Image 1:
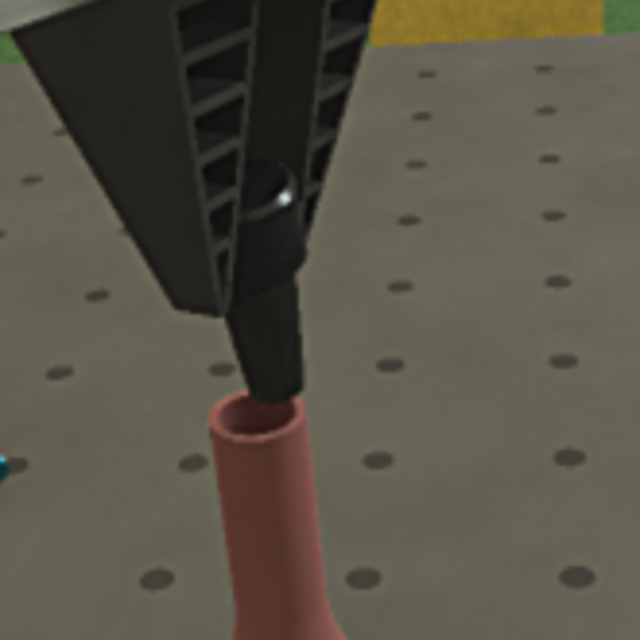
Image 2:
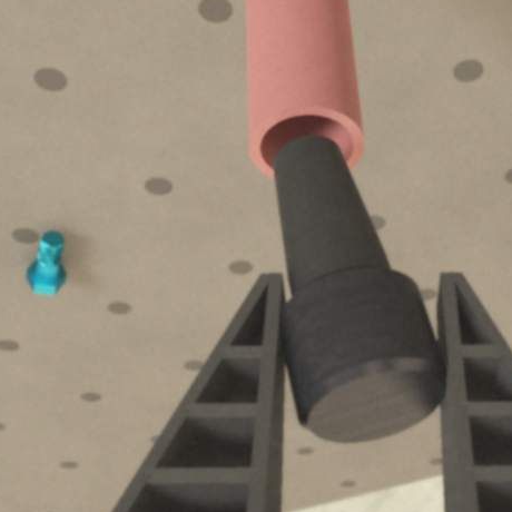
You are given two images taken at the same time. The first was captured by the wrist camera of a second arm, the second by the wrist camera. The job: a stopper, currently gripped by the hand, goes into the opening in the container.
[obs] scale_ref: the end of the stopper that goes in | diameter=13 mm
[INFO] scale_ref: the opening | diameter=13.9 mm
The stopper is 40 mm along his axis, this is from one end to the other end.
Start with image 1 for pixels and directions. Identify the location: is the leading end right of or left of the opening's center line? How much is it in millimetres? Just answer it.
Right, 3.8 mm
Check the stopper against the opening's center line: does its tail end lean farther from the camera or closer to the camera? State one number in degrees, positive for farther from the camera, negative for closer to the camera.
-8
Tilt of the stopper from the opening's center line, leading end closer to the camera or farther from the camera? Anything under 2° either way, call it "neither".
Farther
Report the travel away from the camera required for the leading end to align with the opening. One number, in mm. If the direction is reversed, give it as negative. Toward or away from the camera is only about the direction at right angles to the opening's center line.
2.6
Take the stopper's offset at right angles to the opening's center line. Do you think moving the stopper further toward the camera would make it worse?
Yes
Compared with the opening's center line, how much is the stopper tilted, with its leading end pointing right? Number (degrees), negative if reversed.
4
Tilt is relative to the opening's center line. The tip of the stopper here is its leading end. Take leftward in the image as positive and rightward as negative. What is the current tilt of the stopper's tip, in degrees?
-4°
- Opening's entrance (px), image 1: [257, 413]
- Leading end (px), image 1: [276, 385]
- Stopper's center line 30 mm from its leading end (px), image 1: [247, 239]
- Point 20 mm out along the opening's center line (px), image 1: [244, 311]
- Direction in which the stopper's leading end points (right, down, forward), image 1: [0.13, 0.80, 0.59]
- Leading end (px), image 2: [307, 160]
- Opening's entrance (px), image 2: [307, 147]
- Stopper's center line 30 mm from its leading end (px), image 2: [356, 337]
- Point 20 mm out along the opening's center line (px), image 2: [314, 257]
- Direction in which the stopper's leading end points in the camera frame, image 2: [-0.24, -0.78, 0.58]
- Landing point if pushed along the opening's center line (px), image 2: [305, 126]
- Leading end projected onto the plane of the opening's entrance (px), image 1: [280, 418]
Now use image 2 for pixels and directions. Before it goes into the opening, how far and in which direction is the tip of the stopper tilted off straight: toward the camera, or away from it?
2° away from the camera
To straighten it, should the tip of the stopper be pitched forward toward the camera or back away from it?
The tip should be pitched forward toward the camera.
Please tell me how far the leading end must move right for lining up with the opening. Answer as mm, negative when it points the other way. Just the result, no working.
0.1
